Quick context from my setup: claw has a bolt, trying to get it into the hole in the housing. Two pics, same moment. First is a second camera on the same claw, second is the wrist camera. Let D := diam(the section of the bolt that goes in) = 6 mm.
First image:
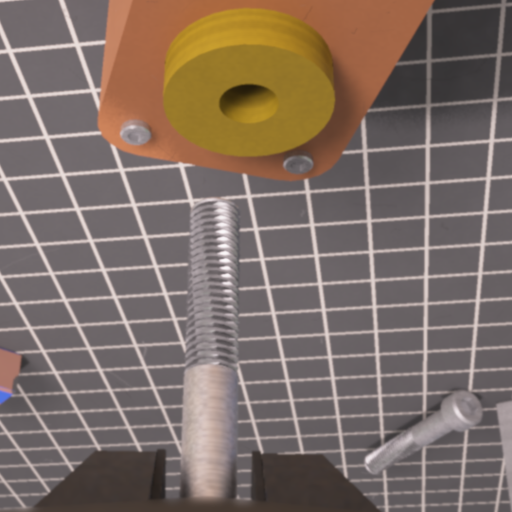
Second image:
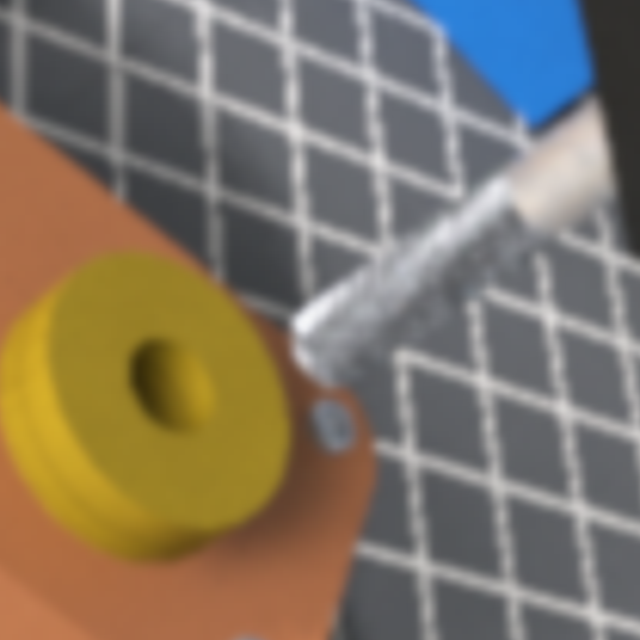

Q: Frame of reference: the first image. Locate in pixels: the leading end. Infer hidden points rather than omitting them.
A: (215, 210)

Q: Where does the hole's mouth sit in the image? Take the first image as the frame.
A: (248, 103)

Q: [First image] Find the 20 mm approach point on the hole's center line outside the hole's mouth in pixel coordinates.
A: (249, 238)

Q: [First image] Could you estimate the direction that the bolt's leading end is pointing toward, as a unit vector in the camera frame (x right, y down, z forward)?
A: [0.02, -0.82, 0.58]

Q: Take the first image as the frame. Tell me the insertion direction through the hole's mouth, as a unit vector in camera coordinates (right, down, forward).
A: [0.01, -0.82, 0.58]

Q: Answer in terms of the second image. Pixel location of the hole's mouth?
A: (171, 385)

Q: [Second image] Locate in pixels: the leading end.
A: (324, 350)

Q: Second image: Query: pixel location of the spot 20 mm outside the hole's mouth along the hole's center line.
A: (350, 251)

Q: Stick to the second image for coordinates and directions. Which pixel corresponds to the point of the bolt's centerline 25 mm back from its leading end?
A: (575, 170)

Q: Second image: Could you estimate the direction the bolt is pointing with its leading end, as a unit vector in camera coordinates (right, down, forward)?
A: [-0.68, 0.57, 0.47]

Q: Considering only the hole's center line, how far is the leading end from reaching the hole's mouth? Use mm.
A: 14.6 mm

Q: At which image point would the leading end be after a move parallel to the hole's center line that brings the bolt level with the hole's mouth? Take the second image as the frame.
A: (192, 445)

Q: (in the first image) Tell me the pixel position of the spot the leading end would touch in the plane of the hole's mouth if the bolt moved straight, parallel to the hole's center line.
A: (216, 115)

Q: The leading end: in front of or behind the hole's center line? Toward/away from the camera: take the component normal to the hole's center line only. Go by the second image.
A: in front

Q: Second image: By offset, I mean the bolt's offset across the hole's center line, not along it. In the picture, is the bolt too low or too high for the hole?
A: It's too low in the picture.

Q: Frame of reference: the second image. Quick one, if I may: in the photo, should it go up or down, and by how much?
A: Up, 4.3 mm

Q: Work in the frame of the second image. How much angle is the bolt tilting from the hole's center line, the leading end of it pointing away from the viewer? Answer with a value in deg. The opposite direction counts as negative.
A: 0

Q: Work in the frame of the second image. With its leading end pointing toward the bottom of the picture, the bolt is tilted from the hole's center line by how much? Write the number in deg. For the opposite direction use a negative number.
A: 0
